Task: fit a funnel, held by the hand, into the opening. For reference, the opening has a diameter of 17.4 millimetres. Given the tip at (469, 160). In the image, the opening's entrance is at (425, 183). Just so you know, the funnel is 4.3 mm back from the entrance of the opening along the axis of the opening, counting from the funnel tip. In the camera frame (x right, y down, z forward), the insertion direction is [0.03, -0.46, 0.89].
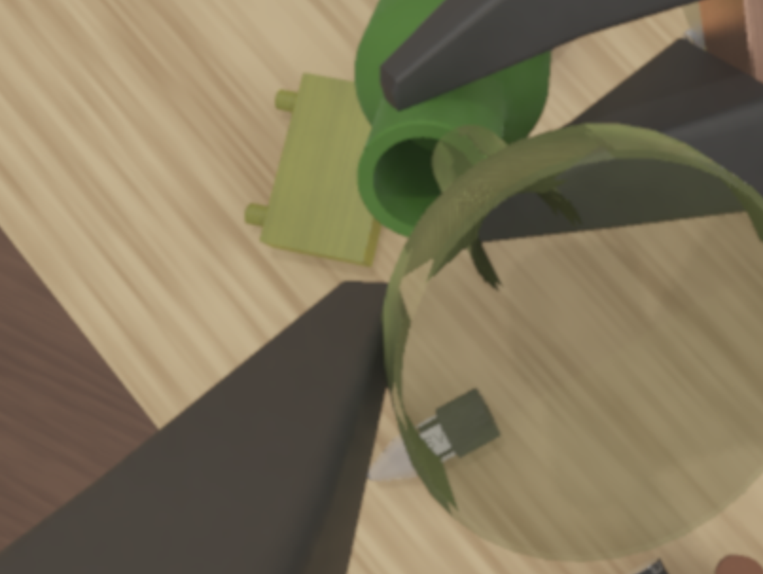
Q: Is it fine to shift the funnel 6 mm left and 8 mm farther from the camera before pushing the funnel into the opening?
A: Not yet. Tilt the funnel's back end 13° left and 16° farther from the camera, pivoting on its tip. Then make that move, and push it straight in.
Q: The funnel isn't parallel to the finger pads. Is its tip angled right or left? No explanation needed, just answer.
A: Left
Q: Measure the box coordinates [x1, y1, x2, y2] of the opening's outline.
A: [372, 137, 477, 228]
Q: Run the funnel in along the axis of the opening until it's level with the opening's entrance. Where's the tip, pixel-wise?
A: (471, 148)
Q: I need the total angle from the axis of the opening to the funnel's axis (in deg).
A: 21°
